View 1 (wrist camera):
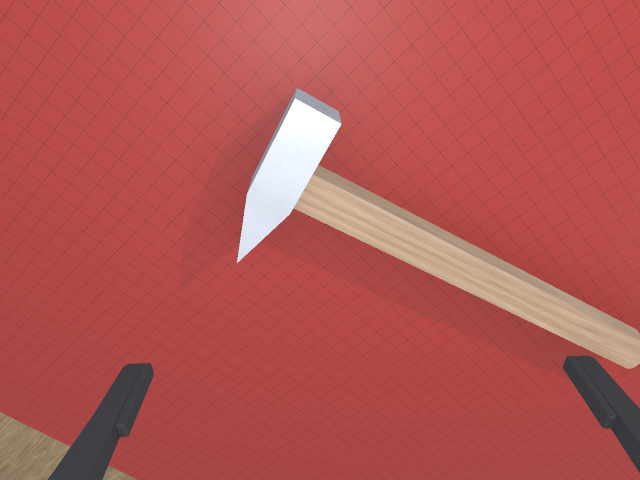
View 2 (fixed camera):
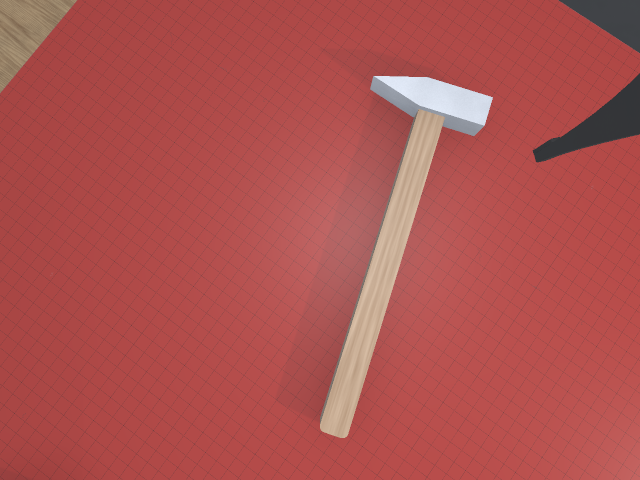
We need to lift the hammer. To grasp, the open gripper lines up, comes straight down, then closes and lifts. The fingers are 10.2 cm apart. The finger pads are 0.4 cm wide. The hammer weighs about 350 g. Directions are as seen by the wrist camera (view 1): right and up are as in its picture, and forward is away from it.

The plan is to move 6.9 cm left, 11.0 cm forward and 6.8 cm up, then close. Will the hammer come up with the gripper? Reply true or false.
false

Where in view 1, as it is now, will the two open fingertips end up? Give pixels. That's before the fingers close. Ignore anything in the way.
[101, 167] and [303, 165]

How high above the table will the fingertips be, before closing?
0.7 cm

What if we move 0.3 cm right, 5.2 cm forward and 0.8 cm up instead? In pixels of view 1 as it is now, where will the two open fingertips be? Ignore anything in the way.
[215, 304] and [491, 299]
